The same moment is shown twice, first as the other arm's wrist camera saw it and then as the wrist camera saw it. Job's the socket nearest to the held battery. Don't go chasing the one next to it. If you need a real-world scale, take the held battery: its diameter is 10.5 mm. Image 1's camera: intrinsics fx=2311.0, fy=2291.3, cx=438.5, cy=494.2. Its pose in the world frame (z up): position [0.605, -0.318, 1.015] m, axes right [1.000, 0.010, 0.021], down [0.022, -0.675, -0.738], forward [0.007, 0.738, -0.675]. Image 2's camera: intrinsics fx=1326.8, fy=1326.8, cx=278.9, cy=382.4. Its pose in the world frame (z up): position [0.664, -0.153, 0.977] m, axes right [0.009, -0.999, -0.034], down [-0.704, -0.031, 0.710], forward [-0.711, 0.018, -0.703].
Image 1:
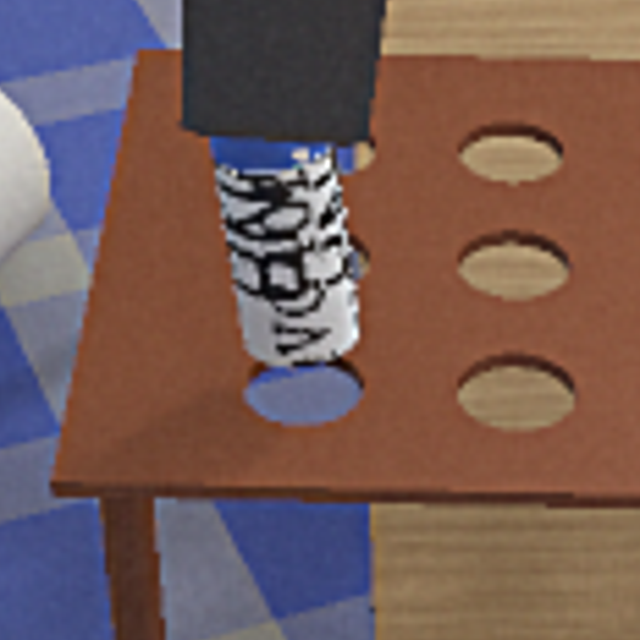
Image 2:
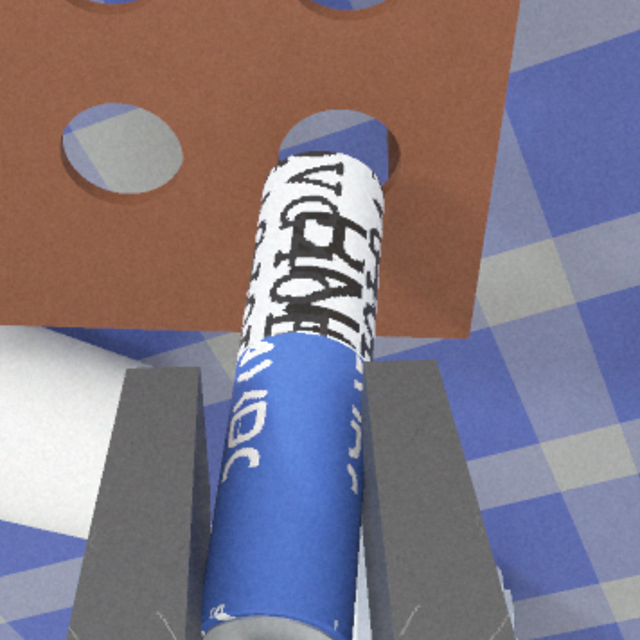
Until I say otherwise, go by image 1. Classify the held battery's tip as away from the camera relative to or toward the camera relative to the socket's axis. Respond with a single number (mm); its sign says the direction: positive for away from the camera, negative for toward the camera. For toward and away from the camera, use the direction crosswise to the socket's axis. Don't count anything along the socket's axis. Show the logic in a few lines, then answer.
Image 1: tip at (302, 337), socket at (303, 386)
Image 2: tip at (323, 193), socket at (339, 161)
Let g be the gap along the axis, d the offset away from image 1's camera, and s the offset to the right in image 1
s ≈ 0.1 mm
In image 1 it looks 4.4 mm out along the axis: 0.77 g + 0.64 d = 4.4
In image 2 it looks -1.3 mm across the axis (right is positive): -1.0 d - 0.03 s = -1.3
Solving: g = 4.6 mm, d = 1.3 mm
Answer: 1.3
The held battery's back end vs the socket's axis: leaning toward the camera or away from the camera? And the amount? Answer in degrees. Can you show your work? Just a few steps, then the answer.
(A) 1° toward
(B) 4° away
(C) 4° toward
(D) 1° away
Tip at (302, 337)
10 mm back along its center line: (288, 244)
If it were straight, that would be at (300, 248)
The difference has a component of 4.8 px away from the camera
At about 6.74 px/mm, that's 4.8 / 6.74 = 0.7 mm
Its back end leans asin(0.7 / 10) = 4° that way, so its tip points toward the camera
Answer: B
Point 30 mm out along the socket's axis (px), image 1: (296, 108)
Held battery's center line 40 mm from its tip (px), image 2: (278, 600)
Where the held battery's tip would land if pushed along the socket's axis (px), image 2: (324, 161)
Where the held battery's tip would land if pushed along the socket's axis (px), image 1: (303, 376)
